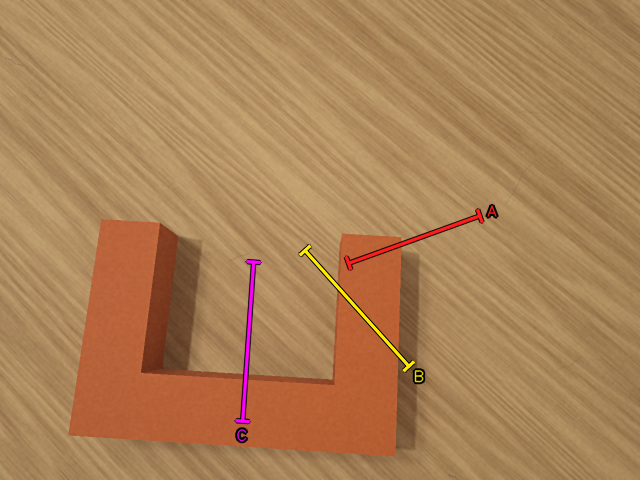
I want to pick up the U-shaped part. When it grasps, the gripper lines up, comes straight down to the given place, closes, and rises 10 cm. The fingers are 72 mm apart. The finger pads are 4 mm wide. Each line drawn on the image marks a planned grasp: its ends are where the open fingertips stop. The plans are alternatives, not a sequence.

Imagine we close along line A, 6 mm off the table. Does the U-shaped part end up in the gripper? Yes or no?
No

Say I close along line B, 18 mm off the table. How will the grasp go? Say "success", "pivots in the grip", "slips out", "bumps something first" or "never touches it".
pivots in the grip
